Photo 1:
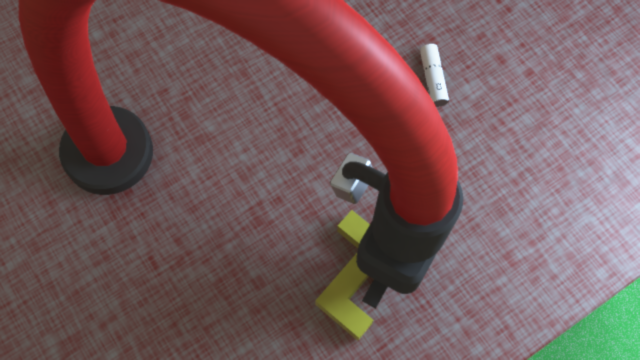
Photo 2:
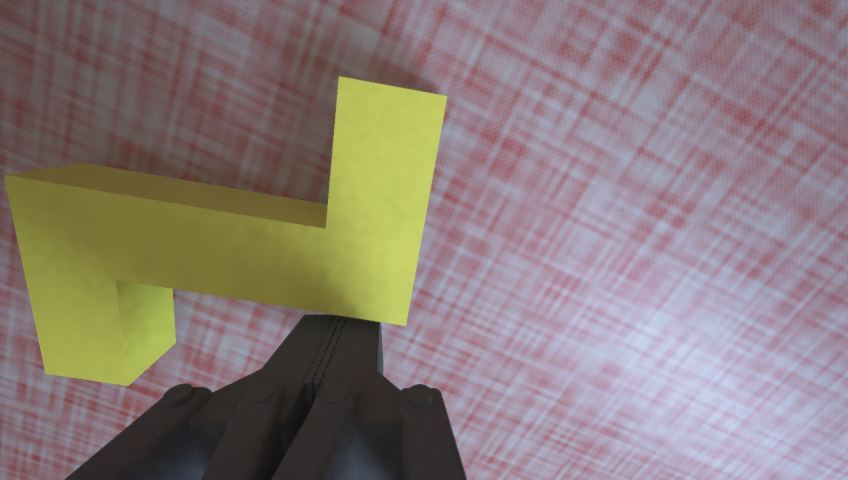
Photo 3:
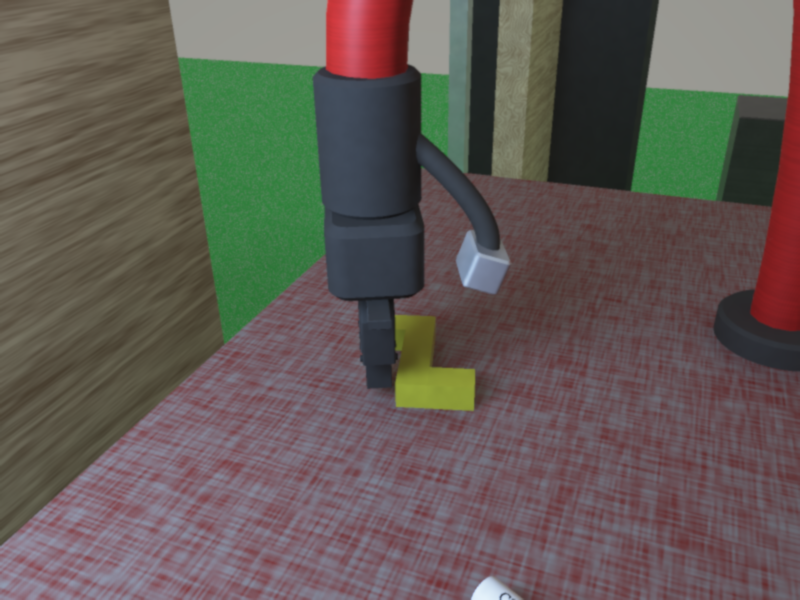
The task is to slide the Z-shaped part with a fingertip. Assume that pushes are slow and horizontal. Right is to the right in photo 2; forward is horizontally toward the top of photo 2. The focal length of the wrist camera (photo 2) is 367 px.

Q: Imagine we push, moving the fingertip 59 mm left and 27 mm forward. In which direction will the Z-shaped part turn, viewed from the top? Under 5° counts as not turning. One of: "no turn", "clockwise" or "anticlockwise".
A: clockwise

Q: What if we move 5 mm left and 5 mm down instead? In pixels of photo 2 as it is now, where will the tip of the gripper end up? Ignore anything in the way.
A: (329, 332)
